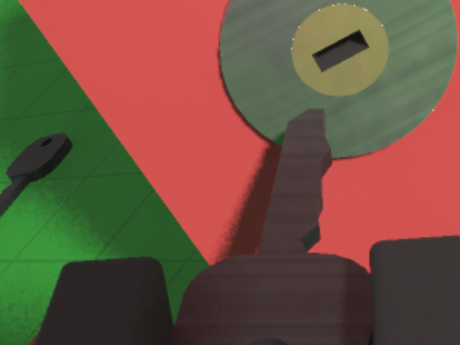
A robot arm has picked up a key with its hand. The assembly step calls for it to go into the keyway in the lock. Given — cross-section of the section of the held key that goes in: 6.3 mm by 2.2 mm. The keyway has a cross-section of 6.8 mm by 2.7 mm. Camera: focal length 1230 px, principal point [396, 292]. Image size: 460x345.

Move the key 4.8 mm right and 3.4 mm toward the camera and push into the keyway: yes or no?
No. Tilt the key's tail end 12° right and 2° toward the camera, pivoting on its leading end. Twist it 23° counterclockwise, as seen from its tail end. Then make that move, and slide it straight in.
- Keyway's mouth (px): [340, 50]
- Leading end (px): [317, 116]
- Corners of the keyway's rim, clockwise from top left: [311, 54], [359, 29], [369, 47], [321, 72]
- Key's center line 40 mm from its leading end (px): [275, 332]
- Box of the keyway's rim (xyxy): [311, 29, 369, 72]
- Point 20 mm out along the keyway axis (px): [361, 121]
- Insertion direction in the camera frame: [-0.15, -0.55, 0.82]
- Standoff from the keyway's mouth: 9.1 mm
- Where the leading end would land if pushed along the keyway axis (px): [310, 85]
